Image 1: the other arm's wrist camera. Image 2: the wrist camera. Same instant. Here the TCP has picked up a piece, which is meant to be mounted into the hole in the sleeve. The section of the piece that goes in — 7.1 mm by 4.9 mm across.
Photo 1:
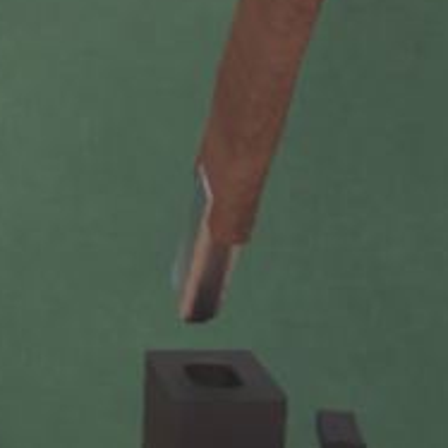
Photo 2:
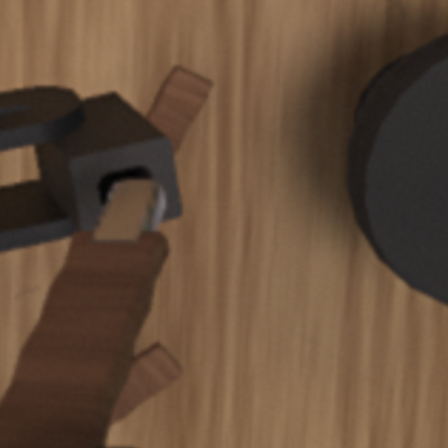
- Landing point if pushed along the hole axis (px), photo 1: [188, 373]
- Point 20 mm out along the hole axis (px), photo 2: [175, 240]
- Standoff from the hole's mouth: 0.78 cm
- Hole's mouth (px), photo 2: [126, 188]
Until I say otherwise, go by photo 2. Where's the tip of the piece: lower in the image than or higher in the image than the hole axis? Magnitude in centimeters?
Higher, 0.28 cm
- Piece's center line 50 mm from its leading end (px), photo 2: [65, 385]
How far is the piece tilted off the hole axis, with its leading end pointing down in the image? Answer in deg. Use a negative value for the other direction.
-8
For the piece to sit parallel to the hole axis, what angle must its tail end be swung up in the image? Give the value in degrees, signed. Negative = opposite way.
8
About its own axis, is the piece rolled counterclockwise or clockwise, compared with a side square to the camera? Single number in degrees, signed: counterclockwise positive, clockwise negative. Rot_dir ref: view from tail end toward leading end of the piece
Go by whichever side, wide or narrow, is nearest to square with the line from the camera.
26
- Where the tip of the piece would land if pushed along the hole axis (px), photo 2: [123, 170]
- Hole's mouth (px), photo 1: [213, 373]
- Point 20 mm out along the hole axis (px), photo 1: [221, 208]
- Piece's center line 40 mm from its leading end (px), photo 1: [270, 25]
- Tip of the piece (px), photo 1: [191, 309]
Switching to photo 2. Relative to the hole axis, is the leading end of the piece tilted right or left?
Right
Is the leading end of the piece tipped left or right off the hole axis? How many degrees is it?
Right, 27 degrees
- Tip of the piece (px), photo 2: [141, 189]
